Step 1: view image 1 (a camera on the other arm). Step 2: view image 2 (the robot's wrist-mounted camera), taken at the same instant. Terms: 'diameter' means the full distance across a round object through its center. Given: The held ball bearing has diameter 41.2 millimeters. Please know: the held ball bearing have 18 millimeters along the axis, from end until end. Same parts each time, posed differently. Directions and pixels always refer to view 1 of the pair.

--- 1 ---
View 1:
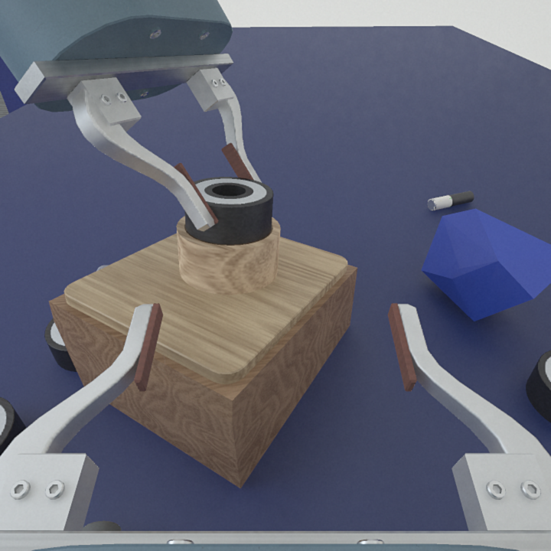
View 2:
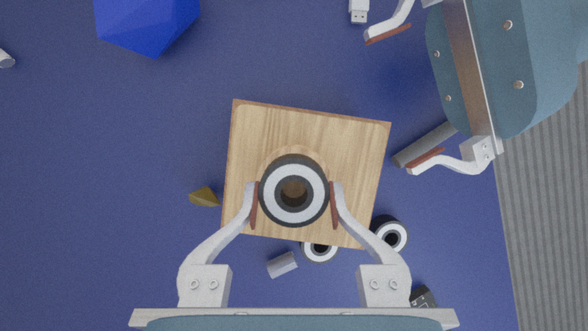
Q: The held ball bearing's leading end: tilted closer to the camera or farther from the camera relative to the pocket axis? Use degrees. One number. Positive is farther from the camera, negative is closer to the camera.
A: 0
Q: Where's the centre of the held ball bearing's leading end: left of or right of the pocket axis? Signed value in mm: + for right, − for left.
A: -0.1
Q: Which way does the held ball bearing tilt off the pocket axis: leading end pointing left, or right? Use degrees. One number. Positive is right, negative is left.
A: 0
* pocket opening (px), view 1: [229, 225]
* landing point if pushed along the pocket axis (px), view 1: [229, 225]
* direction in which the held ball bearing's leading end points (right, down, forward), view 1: [-0.06, 0.86, 0.51]

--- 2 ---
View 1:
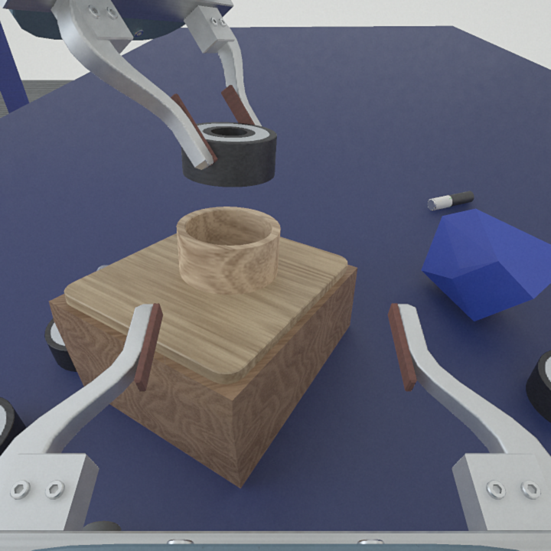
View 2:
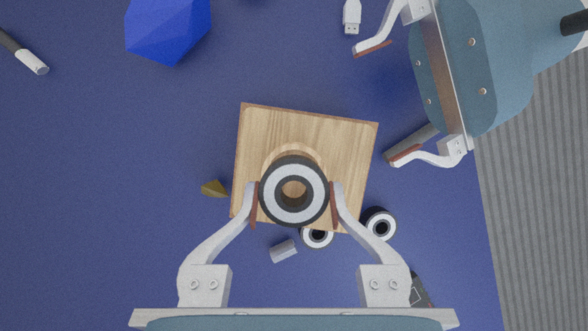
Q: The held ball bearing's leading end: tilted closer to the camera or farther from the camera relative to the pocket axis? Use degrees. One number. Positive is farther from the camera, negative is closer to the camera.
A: 0
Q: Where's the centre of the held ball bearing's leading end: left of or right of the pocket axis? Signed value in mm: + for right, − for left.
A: -0.1
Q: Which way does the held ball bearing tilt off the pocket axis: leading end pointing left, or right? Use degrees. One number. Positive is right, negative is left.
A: 0
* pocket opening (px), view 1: [229, 225]
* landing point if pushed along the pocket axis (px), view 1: [229, 225]
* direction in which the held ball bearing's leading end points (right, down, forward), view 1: [-0.06, 0.86, 0.51]
